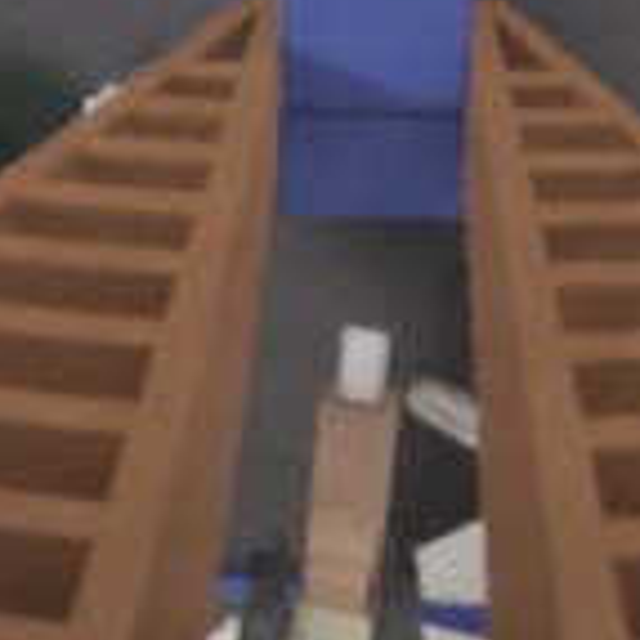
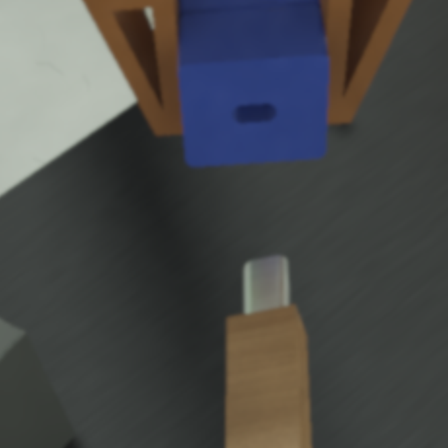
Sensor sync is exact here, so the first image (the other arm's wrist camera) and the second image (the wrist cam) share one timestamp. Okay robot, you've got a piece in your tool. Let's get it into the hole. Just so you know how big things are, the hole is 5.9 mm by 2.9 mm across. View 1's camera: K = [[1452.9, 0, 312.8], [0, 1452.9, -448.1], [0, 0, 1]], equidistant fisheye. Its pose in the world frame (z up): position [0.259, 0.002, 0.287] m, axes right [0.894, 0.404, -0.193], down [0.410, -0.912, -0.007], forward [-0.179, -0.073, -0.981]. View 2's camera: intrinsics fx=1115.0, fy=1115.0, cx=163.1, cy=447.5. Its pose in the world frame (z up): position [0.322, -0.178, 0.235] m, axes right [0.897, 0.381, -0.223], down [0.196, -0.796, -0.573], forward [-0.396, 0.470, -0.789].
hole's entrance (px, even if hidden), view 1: (369, 185)
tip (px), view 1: (367, 326)
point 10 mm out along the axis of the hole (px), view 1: (366, 265)
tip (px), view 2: (266, 264)
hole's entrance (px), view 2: (254, 113)
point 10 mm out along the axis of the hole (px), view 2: (258, 162)
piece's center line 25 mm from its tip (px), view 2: (268, 426)
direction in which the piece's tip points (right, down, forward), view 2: [0.04, -0.82, 0.57]
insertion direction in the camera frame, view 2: [0.00, -0.80, 0.60]
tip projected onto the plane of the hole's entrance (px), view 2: (258, 153)
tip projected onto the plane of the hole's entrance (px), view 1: (373, 162)

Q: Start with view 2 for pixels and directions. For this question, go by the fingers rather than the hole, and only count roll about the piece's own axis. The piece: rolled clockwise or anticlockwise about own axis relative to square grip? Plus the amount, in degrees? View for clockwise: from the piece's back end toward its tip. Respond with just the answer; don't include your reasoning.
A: anticlockwise, 19°

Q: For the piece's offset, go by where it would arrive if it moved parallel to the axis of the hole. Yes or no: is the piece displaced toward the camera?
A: No

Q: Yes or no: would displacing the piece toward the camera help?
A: Yes

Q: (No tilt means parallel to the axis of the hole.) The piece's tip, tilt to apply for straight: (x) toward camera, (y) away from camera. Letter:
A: y

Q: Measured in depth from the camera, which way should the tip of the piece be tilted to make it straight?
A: Away from the camera

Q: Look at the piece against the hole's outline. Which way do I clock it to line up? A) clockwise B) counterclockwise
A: A

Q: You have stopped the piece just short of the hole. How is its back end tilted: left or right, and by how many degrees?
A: Left, 2°

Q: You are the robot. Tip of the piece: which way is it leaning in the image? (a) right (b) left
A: a
